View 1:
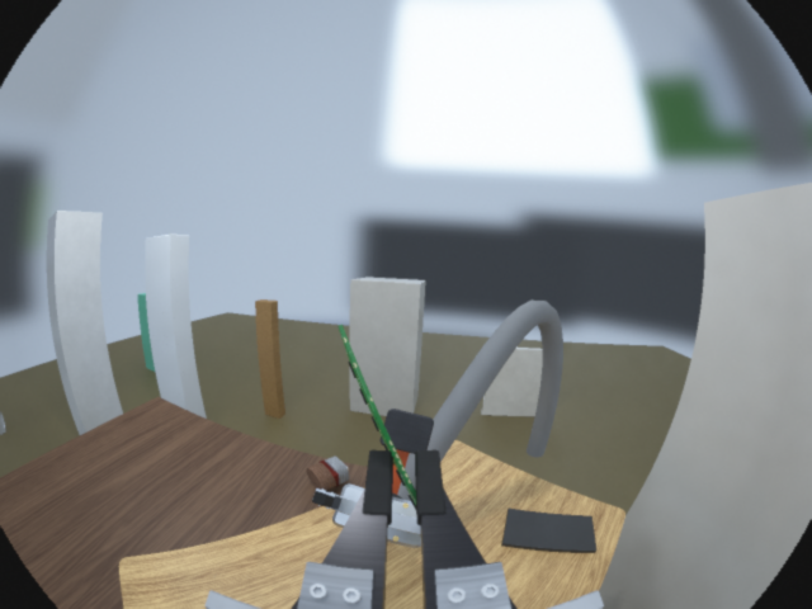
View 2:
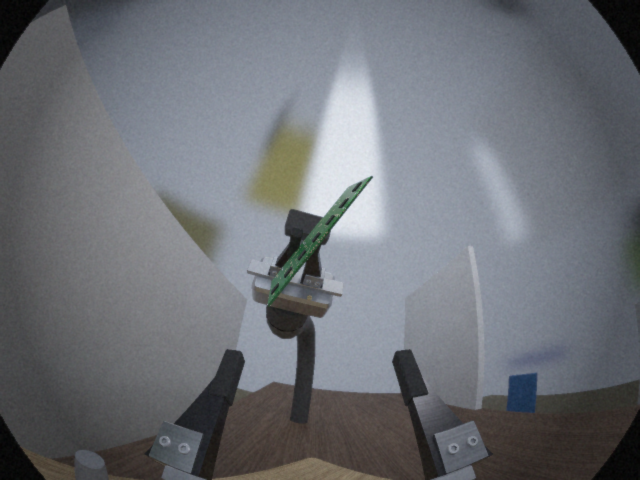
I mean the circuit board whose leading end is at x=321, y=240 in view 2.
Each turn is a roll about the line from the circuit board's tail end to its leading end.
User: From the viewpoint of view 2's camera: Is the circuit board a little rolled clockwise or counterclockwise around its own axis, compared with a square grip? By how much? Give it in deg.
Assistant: clockwise, 24°
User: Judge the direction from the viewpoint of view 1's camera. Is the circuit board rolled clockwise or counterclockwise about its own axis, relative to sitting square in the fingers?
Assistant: counterclockwise
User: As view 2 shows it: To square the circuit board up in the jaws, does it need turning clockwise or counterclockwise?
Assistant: counterclockwise
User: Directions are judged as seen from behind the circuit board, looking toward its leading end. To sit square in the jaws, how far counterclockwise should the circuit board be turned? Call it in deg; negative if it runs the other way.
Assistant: -24
